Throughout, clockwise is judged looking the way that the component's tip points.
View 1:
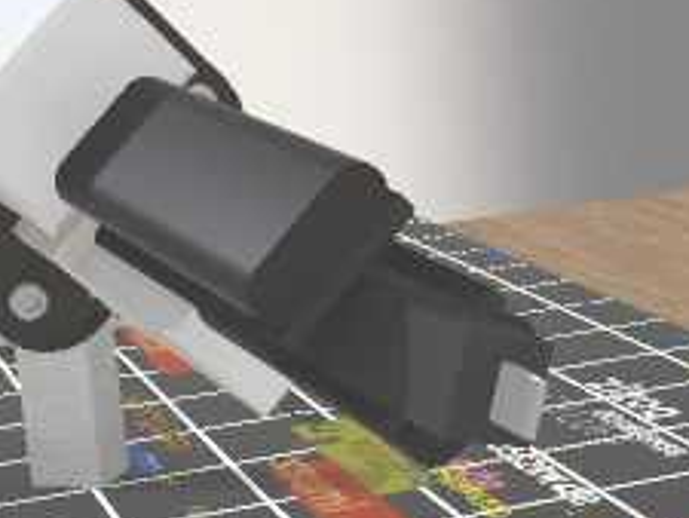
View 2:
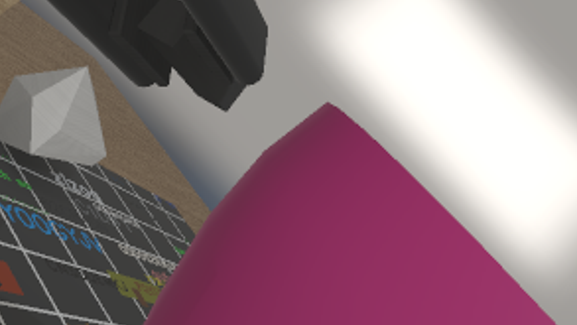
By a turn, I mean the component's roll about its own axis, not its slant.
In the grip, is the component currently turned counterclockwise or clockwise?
clockwise
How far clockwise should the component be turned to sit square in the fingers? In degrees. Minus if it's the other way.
-31
